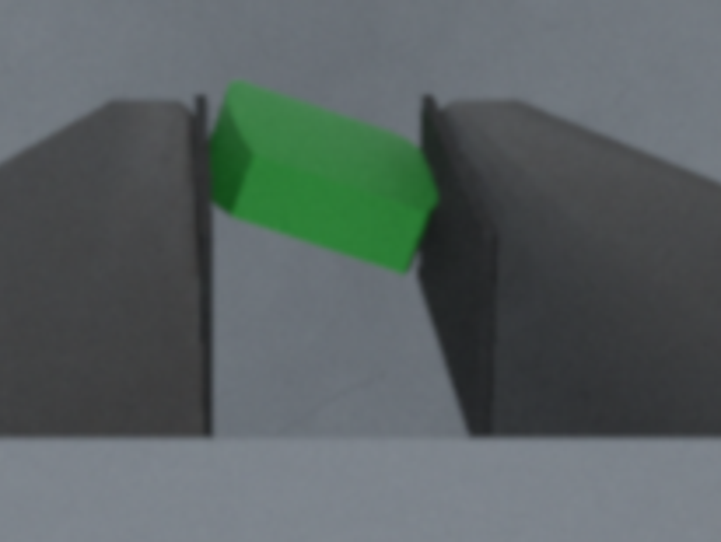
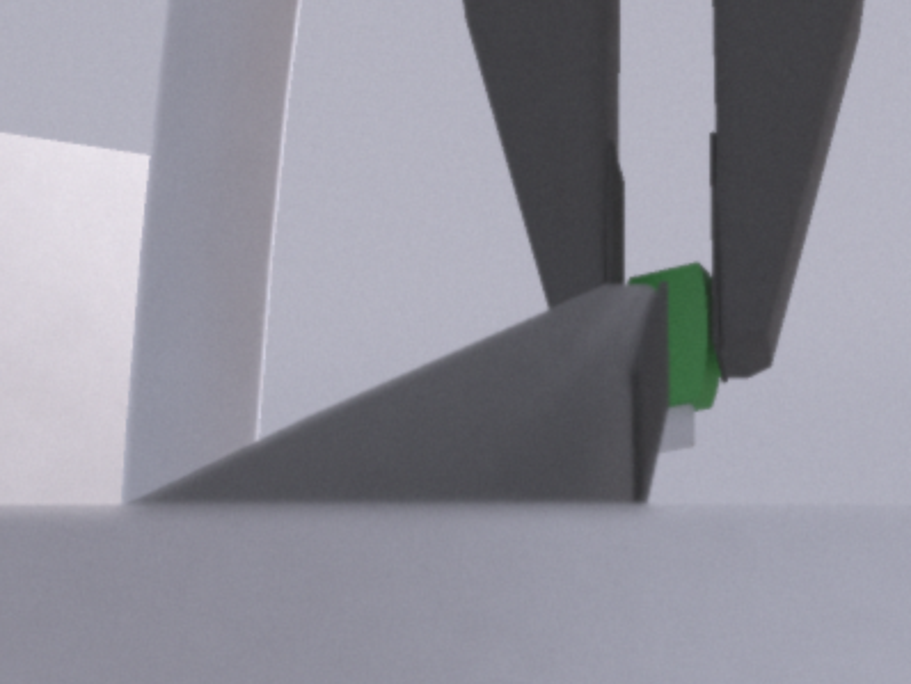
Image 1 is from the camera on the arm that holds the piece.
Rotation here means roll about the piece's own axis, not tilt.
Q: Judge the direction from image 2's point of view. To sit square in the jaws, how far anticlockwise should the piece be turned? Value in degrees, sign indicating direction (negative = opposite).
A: -19
